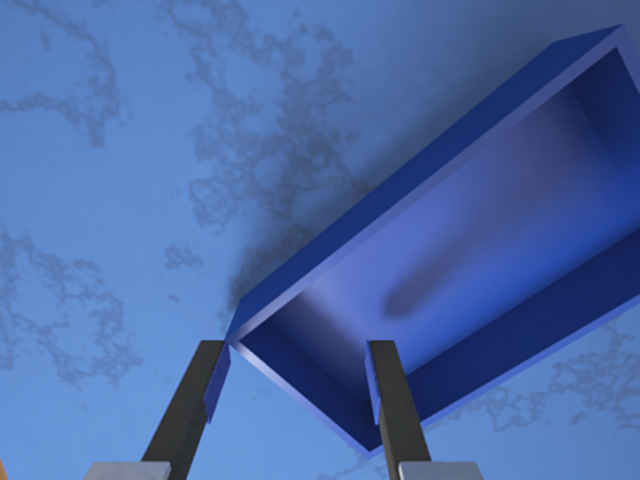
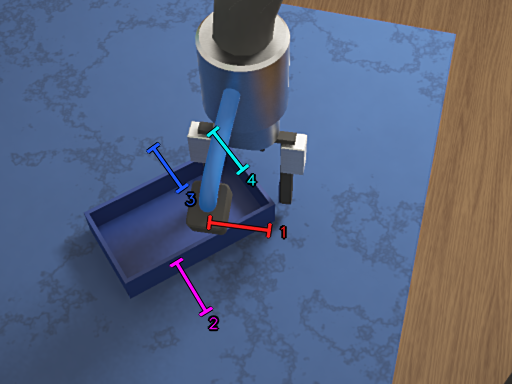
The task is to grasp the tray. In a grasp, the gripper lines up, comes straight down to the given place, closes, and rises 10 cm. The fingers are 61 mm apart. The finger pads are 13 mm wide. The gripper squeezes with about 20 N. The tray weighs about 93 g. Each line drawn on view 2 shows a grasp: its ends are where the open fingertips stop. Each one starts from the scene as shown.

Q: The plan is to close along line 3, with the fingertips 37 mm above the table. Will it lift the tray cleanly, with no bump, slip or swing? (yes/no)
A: no

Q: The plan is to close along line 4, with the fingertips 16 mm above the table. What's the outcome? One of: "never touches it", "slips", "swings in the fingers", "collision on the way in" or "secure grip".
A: collision on the way in
